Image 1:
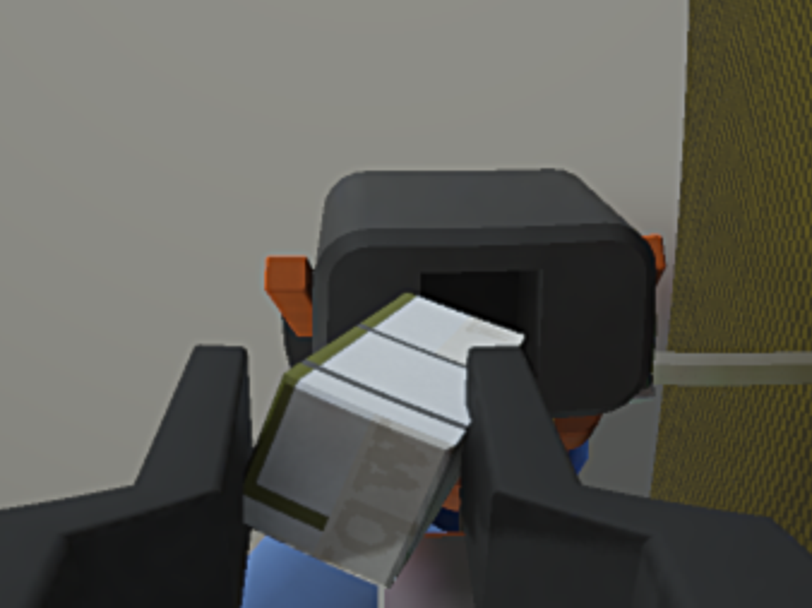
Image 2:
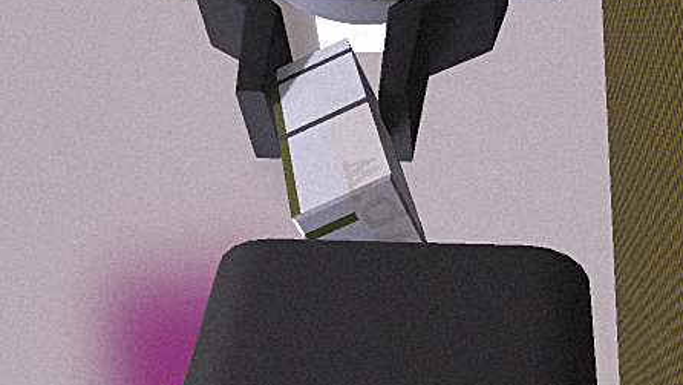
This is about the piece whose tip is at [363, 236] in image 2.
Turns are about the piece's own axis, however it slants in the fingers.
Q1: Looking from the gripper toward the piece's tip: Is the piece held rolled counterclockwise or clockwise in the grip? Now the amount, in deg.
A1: clockwise, 20°
